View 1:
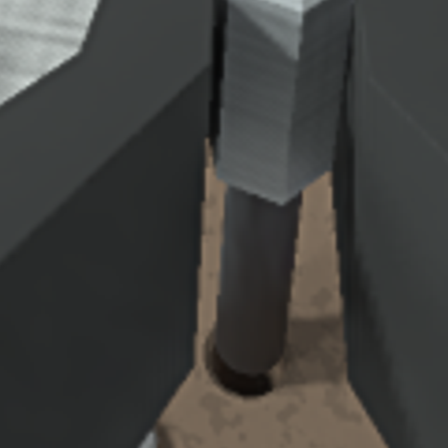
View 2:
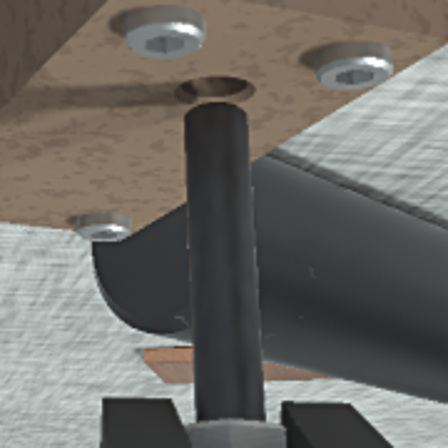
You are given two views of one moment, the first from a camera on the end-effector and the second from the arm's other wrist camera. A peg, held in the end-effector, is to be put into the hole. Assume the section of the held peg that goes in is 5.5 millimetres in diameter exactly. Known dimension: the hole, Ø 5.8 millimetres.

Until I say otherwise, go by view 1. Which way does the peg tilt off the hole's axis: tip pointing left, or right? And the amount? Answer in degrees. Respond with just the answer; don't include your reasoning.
0°
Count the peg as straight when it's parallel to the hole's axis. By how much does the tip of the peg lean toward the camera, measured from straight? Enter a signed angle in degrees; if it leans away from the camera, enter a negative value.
-2°
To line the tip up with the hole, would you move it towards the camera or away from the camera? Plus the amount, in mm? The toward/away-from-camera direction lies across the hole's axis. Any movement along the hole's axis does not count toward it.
0 mm
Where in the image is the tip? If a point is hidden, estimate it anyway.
[249, 342]
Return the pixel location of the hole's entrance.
[248, 357]
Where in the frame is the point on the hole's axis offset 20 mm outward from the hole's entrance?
[261, 207]
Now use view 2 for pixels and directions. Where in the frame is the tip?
[215, 112]
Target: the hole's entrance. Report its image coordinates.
[214, 91]
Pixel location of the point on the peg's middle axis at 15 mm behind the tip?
[223, 282]
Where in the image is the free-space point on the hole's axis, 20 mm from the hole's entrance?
[224, 321]
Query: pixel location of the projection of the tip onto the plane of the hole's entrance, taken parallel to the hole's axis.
[214, 92]
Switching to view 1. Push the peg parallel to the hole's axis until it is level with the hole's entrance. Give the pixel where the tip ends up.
[248, 355]
